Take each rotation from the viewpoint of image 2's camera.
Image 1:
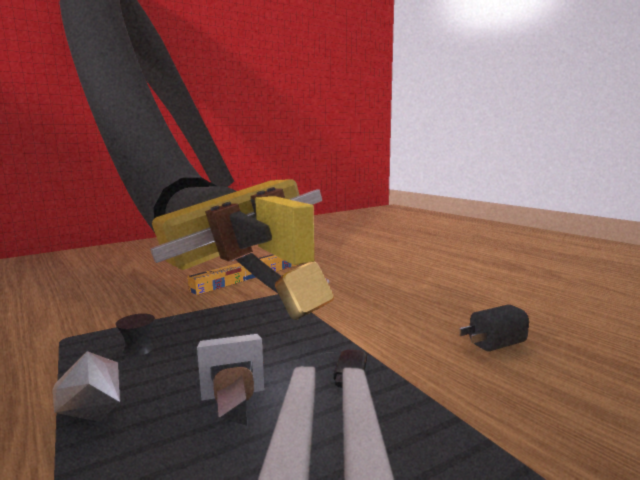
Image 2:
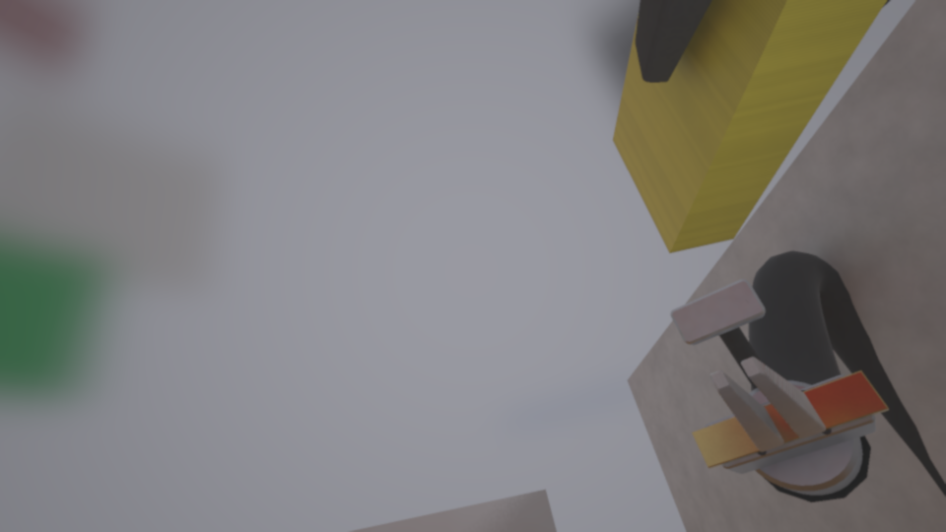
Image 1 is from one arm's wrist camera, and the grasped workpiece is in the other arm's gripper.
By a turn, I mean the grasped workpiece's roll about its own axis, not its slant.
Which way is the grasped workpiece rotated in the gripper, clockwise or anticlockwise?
Anticlockwise
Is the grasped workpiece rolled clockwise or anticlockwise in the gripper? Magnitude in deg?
Anticlockwise, 12°
